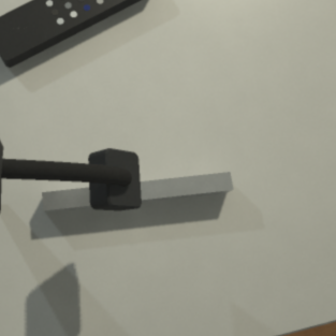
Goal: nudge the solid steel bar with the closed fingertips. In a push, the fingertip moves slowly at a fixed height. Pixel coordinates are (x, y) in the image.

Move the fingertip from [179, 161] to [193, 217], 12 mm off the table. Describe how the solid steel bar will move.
It slides, and turns clockwise by about 25° (seen from above).
